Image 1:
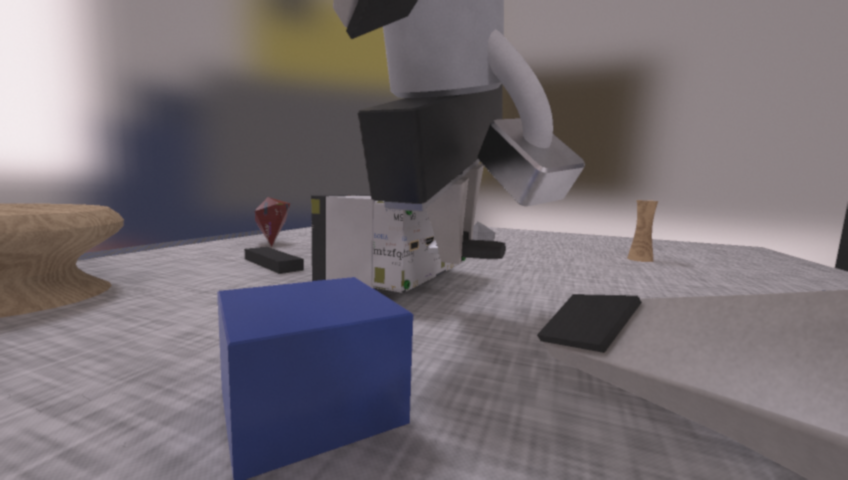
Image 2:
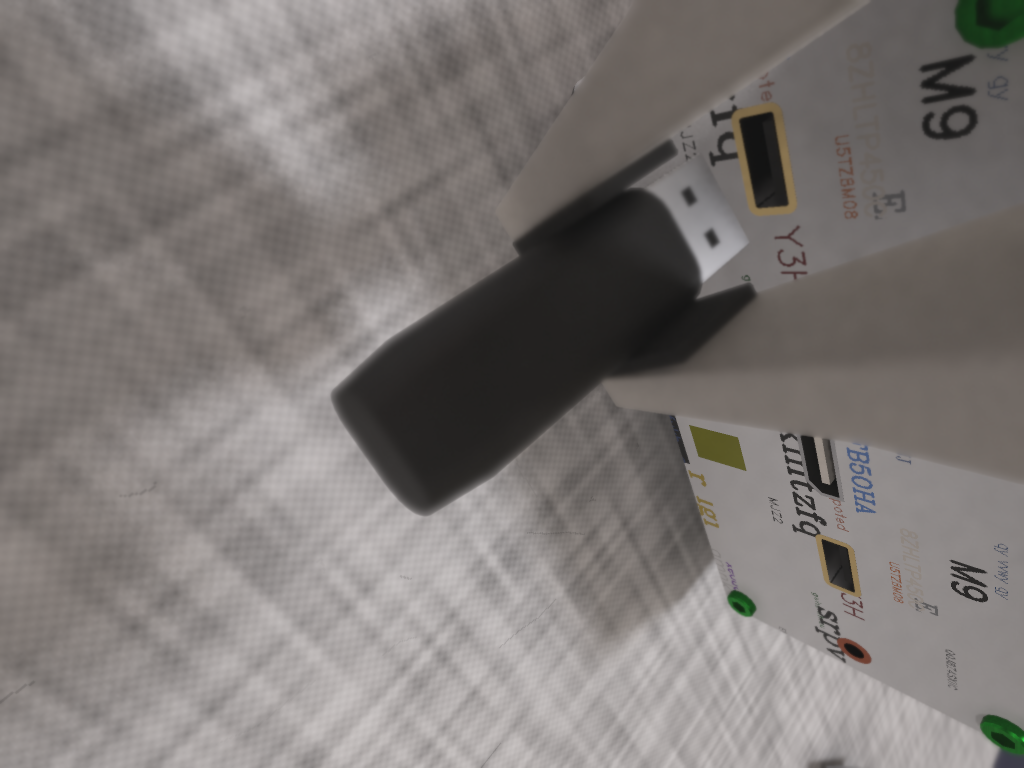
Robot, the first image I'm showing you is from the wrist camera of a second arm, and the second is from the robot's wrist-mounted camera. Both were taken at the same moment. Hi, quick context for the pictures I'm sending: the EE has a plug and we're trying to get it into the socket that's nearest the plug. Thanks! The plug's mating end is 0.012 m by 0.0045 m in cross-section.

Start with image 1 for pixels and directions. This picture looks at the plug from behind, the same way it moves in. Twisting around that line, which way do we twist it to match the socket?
Clockwise.
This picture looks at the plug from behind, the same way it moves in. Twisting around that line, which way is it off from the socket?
Counterclockwise.
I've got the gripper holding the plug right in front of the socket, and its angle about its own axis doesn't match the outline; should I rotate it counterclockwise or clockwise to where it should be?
Rotate it 19° clockwise.
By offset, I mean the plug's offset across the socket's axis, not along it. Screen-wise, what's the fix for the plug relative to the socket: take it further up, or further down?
Take it further down on the screen.
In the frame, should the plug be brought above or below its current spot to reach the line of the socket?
Below
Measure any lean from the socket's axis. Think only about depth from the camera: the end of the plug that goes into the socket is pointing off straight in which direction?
Away from the camera
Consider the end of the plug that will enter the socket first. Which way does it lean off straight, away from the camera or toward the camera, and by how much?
Away from the camera, 2°
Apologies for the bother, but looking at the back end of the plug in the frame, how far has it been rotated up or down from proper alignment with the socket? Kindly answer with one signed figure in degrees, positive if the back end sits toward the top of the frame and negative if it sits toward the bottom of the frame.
+3°
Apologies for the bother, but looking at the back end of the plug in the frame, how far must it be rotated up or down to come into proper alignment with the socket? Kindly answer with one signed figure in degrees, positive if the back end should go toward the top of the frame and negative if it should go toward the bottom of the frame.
-3°
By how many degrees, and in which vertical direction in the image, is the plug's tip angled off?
3° down
